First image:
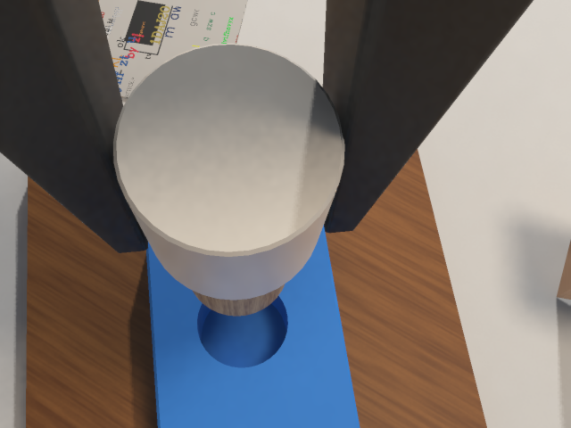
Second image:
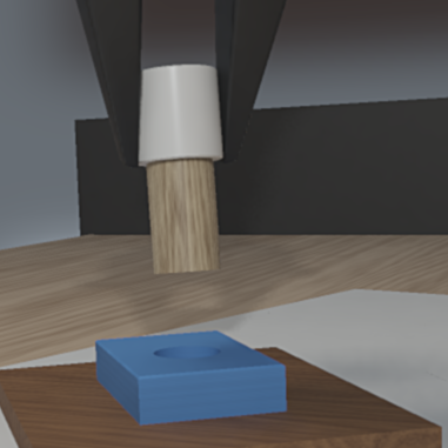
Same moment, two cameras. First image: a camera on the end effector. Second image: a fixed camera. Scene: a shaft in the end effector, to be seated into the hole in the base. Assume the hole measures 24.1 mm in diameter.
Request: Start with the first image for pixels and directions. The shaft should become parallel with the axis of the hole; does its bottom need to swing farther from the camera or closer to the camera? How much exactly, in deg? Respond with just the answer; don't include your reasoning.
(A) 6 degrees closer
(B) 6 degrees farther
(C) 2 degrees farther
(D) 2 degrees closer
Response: A

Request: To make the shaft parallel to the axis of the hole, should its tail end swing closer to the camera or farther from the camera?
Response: farther

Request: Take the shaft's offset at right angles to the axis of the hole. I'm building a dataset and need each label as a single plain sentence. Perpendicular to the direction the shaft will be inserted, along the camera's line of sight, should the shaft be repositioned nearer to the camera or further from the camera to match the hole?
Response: It should be repositioned nearer to the camera.

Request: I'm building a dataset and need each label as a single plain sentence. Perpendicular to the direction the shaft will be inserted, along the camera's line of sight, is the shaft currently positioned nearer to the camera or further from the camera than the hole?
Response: It is positioned further from the camera.

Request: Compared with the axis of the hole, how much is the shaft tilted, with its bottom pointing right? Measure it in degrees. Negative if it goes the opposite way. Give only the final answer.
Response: -1
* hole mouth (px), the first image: (242, 322)
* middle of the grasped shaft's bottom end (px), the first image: (237, 264)
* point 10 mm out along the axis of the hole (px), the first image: (241, 311)
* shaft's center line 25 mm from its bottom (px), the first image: (235, 235)
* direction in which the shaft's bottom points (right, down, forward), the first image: [-0.05, 0.30, 0.95]
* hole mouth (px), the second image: (187, 352)
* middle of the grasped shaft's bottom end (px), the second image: (187, 271)
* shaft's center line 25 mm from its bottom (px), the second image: (182, 200)
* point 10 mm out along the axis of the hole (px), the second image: (186, 324)
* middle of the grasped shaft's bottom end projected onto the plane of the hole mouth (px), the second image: (190, 354)
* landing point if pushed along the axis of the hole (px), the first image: (241, 301)
